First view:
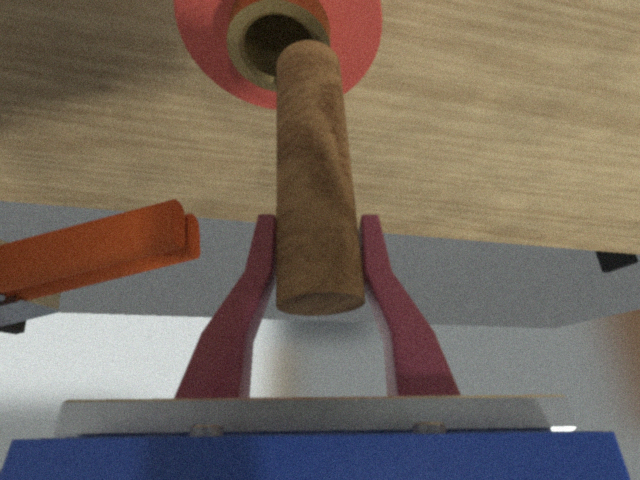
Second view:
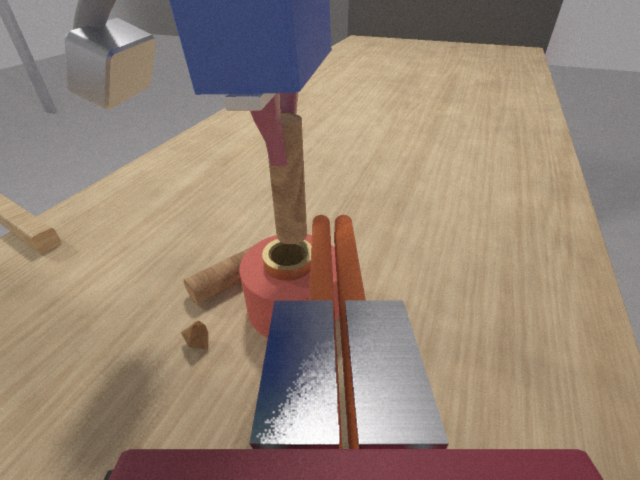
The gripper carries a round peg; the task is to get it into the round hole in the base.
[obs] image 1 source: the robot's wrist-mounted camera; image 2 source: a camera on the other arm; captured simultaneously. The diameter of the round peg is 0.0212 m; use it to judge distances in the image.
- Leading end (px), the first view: (308, 69)
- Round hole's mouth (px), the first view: (279, 52)
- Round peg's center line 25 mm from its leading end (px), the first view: (311, 127)
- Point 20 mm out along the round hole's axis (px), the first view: (276, 96)
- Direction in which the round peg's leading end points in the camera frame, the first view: [-0.06, -0.90, 0.42]
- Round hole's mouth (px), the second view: (288, 252)
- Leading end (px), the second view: (291, 235)
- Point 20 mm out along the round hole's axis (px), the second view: (286, 229)
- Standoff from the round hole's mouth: 7.6 mm
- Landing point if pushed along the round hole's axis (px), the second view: (292, 243)
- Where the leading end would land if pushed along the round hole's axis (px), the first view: (308, 53)

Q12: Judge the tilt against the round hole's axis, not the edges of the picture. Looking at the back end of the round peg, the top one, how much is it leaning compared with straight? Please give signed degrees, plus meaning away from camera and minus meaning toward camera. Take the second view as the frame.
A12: +3°

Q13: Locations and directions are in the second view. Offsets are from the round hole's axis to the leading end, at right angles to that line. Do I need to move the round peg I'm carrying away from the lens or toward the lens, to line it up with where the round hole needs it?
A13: I need to move it toward the lens.

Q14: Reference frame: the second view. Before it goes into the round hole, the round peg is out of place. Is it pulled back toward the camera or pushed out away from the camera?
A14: Pushed out
